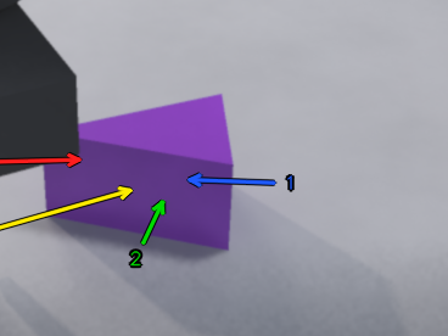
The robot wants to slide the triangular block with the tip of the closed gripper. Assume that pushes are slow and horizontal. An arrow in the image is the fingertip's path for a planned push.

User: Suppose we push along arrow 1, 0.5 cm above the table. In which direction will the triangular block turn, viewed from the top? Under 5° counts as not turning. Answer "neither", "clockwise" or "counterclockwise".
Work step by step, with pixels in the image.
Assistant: The push goes from (273, 182) to (189, 179).
In the image, it goes mostly left.
The center of mass is at (164, 172). Projected to the push's height, it's at (164, 204).
The push's line passes above the center of mass.
Pushing left, above the center of mass, turns it counterclockwise.
Answer: counterclockwise
